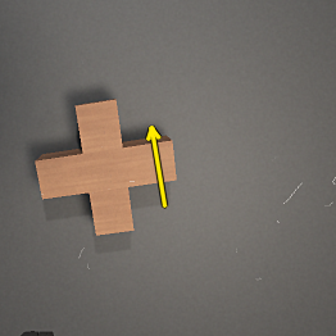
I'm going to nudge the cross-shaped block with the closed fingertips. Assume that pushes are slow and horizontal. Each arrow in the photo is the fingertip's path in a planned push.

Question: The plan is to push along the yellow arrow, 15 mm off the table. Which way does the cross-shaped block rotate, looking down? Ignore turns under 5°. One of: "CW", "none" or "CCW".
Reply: CCW

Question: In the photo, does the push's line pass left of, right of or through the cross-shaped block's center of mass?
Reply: Right of it

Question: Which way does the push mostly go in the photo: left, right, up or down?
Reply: up

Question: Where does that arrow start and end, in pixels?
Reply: From (164, 205) to (151, 128)
